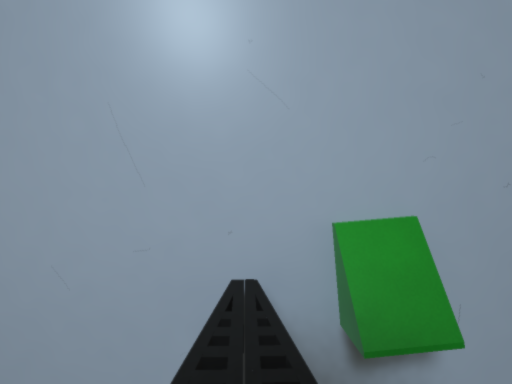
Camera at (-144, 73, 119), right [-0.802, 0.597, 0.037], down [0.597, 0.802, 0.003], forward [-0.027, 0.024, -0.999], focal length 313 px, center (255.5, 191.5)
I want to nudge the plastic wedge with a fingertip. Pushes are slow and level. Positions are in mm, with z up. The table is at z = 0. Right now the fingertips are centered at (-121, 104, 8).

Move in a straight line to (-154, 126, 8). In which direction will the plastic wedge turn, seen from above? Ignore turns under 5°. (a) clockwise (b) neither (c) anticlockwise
b

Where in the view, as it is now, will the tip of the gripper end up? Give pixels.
(353, 293)
